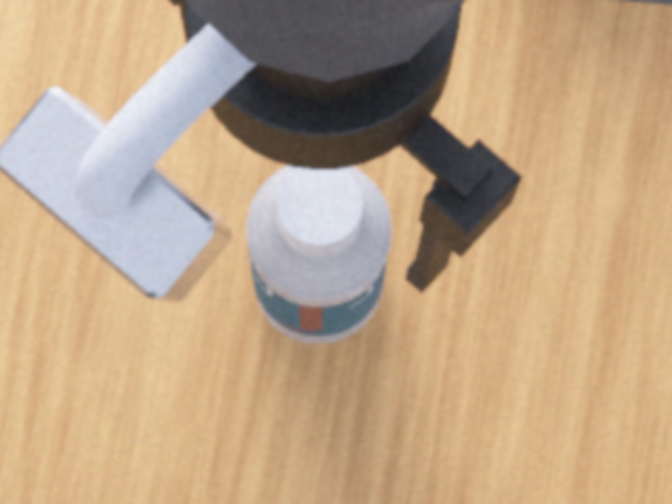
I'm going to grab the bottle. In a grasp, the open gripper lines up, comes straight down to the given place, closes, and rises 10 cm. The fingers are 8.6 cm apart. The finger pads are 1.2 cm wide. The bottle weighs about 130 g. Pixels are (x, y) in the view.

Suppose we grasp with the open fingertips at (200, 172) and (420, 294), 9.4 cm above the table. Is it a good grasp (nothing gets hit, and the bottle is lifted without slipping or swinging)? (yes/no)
yes
